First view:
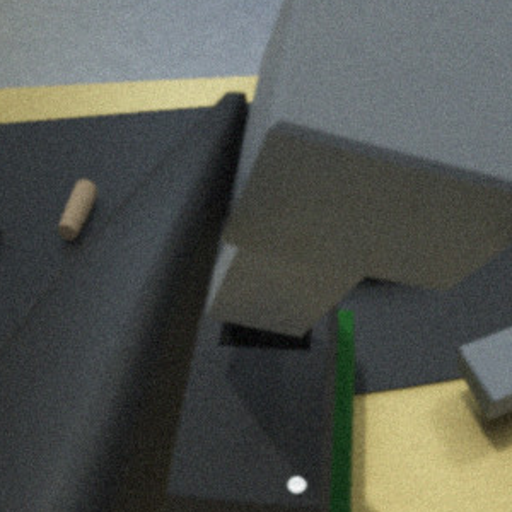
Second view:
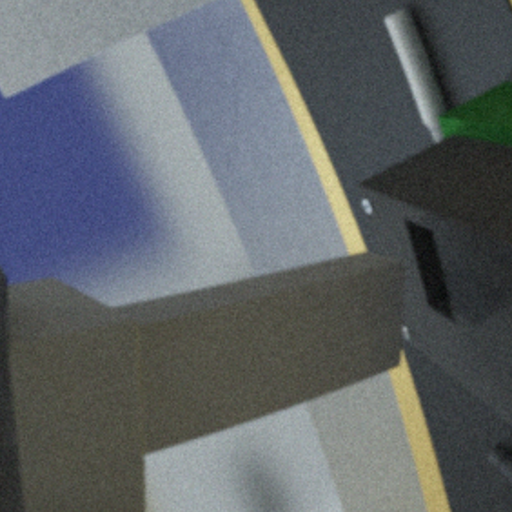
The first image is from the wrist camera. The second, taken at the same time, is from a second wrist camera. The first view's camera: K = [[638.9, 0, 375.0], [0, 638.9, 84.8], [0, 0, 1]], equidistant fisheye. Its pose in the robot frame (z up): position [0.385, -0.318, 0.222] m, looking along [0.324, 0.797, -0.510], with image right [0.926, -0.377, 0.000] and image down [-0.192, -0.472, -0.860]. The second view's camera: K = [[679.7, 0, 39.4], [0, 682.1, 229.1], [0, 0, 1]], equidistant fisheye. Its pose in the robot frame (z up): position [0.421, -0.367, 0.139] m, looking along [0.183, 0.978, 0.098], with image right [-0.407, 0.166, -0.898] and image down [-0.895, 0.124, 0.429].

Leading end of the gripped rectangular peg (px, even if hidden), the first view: (256, 304)
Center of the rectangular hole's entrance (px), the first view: (266, 329)
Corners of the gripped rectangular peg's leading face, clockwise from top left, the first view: (216, 274), (302, 293), (297, 334), (208, 315)
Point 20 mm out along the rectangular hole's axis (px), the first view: (258, 285)
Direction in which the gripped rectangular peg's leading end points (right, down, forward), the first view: [-0.35, 0.58, 0.74]
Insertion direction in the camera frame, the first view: [0.00, 0.86, 0.51]
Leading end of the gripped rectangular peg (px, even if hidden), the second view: (385, 307)
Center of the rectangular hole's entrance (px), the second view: (430, 271)
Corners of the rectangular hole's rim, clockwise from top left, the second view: (403, 217), (432, 230), (456, 324), (428, 306)
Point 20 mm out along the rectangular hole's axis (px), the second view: (368, 306)
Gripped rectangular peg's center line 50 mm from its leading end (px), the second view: (223, 355)
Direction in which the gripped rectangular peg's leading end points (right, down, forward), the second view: [0.94, -0.14, 0.32]
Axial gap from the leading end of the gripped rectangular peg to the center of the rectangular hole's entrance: 17 mm
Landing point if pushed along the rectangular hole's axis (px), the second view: (439, 276)
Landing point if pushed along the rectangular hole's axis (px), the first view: (264, 341)
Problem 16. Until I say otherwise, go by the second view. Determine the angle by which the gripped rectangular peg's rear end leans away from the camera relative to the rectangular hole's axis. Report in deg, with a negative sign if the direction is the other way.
-28
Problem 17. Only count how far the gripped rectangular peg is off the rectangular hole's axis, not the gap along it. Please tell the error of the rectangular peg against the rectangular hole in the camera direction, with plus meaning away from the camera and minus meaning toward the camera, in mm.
-4 mm
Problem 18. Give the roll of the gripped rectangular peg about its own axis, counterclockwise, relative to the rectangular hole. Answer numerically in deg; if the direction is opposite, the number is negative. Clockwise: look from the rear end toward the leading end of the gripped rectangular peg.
0
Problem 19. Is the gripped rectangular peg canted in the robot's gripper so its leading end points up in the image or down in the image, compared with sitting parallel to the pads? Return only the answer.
Down
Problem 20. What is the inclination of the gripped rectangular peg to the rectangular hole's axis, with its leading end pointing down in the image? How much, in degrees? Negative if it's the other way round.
8
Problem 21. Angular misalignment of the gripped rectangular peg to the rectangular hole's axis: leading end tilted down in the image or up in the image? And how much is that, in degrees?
Down, 8 degrees
